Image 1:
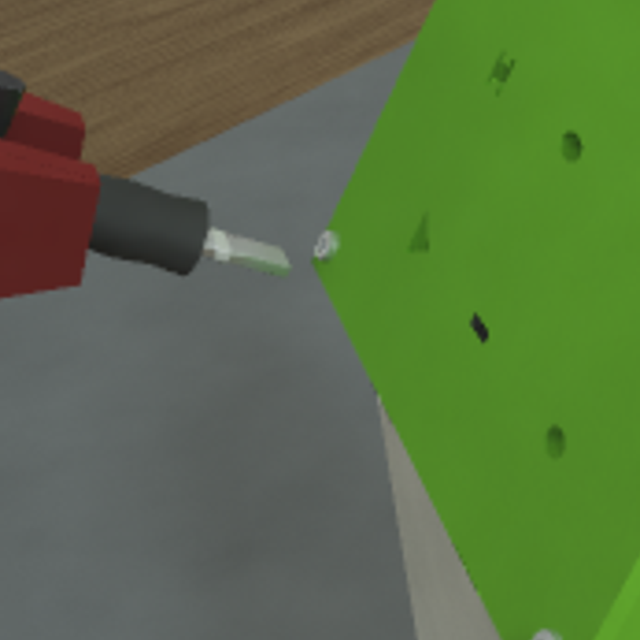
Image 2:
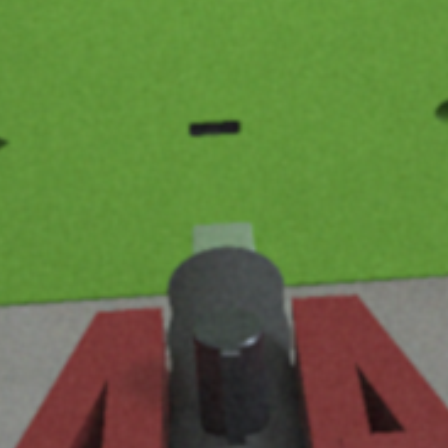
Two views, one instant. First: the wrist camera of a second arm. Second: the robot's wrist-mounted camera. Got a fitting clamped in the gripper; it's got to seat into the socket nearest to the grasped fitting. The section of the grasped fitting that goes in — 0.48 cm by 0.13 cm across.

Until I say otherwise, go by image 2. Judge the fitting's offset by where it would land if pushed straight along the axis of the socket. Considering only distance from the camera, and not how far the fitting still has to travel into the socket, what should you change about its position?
Move it farther from the camera
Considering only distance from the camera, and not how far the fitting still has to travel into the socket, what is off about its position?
It is too close to the camera
